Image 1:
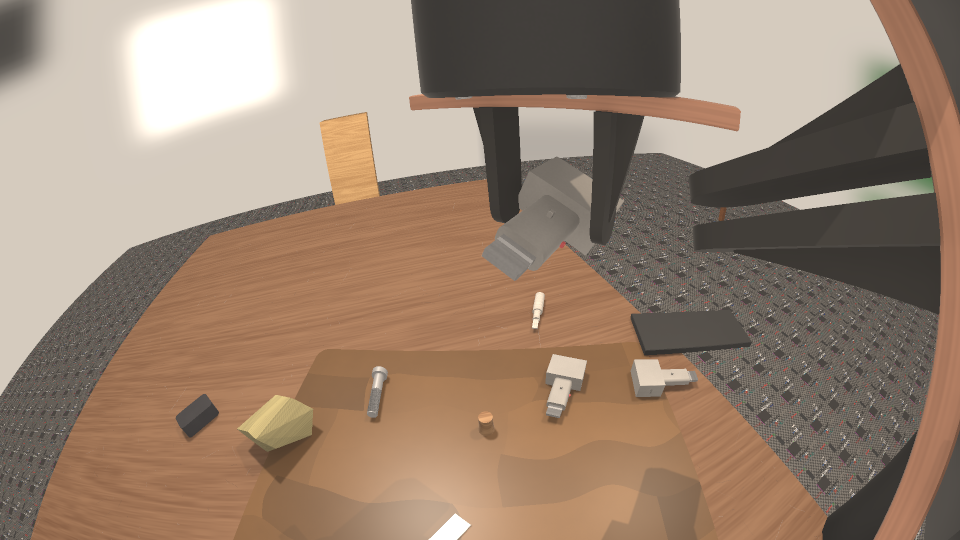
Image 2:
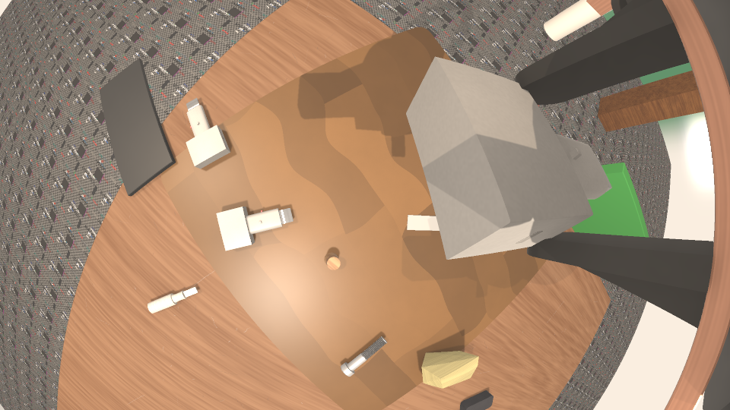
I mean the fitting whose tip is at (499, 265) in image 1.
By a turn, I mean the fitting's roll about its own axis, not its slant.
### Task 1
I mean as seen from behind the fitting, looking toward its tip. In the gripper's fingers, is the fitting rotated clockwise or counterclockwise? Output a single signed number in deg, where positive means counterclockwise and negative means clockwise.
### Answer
+26

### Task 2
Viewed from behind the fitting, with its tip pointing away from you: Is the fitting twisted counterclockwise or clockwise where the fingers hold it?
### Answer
Counterclockwise

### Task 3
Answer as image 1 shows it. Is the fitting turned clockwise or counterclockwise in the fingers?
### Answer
Clockwise

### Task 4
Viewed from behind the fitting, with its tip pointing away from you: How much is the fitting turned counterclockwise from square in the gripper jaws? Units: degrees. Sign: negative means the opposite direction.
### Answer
+26
